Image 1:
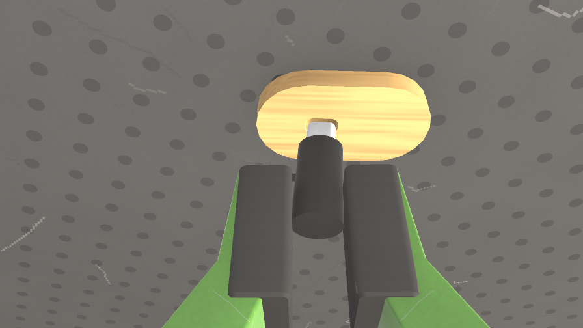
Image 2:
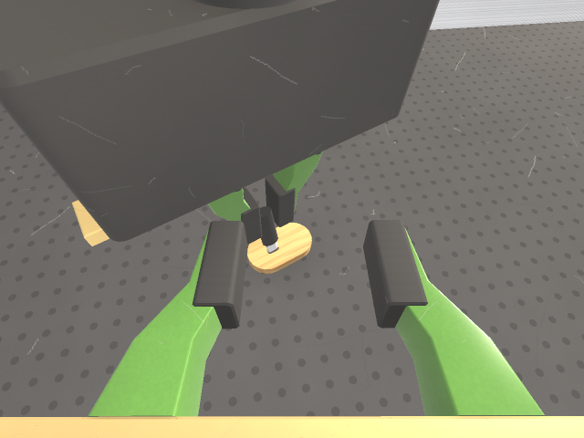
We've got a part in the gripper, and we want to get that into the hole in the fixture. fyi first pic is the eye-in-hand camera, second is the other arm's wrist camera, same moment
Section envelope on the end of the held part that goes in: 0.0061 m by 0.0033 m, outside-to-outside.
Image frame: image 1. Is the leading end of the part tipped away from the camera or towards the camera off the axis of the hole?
away
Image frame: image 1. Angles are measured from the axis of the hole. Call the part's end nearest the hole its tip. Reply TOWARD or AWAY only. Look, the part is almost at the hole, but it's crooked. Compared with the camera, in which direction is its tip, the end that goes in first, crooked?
AWAY
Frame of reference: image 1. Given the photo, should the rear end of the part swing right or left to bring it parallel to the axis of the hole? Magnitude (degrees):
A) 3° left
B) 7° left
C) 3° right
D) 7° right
C
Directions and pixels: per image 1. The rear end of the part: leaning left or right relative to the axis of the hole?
left
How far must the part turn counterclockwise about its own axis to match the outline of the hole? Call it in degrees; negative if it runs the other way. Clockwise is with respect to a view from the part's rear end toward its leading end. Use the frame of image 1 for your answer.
-2
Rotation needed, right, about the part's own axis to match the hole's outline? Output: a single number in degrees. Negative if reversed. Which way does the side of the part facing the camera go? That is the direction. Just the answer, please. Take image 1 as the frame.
2
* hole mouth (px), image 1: (321, 126)
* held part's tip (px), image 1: (321, 127)
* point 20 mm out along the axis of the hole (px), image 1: (324, 197)
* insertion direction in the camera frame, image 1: [0.00, -0.74, 0.67]
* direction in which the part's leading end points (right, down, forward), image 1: [0.07, -0.62, 0.78]
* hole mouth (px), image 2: (272, 248)
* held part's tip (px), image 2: (272, 248)
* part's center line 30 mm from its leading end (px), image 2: (262, 212)
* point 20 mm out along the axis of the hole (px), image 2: (271, 228)
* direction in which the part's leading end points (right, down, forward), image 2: [0.12, 0.65, 0.75]
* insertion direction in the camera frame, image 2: [-0.02, 0.58, 0.81]
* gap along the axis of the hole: 0.5 mm
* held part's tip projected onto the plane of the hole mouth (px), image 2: (272, 248)
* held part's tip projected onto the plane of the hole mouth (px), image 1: (321, 126)
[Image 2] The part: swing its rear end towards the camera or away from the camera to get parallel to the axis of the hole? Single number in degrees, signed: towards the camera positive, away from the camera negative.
6
